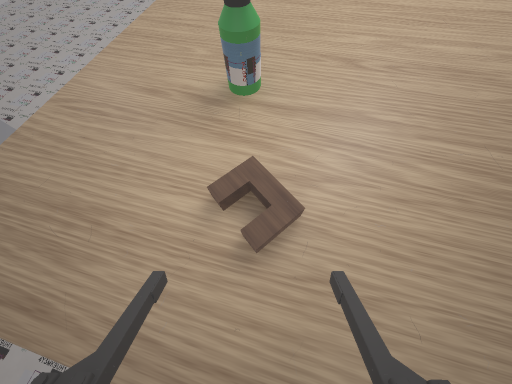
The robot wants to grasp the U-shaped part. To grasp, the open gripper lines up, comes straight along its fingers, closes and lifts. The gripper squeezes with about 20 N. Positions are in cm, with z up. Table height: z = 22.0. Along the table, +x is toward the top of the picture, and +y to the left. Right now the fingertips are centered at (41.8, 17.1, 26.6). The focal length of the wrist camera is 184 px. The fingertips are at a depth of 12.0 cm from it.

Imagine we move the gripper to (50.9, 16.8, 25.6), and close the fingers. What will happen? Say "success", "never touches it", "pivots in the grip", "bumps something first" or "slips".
never touches it

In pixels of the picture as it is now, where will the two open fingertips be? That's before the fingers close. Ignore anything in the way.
(195, 168) and (312, 166)

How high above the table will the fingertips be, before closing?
3.6 cm

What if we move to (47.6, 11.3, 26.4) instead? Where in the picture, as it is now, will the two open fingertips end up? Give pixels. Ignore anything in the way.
(254, 196) and (391, 195)

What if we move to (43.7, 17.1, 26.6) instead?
(171, 247) and (325, 247)

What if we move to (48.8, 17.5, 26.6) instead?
(179, 183) and (310, 182)

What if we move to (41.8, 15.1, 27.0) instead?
(195, 276) and (366, 276)
